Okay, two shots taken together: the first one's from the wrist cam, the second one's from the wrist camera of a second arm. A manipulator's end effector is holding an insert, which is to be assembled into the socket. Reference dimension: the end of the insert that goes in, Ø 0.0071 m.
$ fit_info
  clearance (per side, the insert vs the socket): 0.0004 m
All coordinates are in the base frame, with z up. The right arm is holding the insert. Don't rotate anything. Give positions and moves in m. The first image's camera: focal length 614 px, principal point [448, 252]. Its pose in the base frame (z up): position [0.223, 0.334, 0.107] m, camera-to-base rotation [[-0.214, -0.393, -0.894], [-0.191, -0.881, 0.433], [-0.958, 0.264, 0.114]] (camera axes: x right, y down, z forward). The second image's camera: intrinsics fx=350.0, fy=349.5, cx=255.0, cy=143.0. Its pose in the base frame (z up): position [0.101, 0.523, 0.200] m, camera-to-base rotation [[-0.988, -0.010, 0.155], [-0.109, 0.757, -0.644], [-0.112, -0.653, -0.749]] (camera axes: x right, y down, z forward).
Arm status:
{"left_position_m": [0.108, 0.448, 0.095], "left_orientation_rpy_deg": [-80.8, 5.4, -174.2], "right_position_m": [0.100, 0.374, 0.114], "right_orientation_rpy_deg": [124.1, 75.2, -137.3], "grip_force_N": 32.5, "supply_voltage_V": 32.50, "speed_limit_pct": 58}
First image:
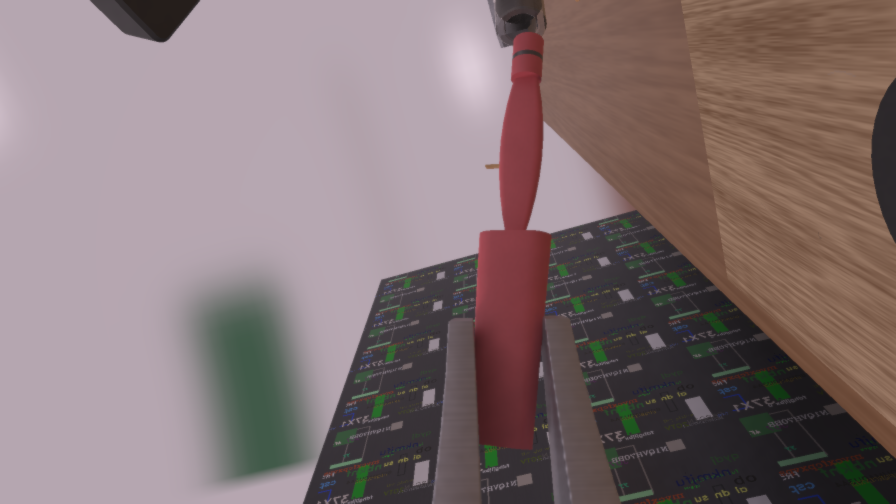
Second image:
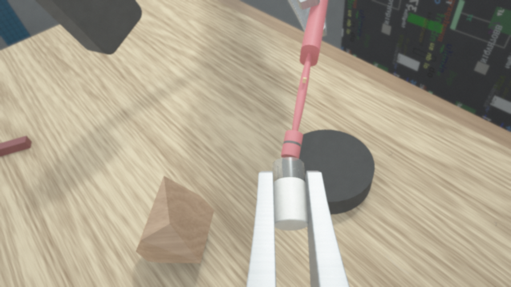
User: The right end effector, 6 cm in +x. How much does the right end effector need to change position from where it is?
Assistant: [0.060, 0.000, 0.000]

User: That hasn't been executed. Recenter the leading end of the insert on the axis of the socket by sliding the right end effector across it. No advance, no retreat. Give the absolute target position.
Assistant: [0.101, 0.374, 0.115]
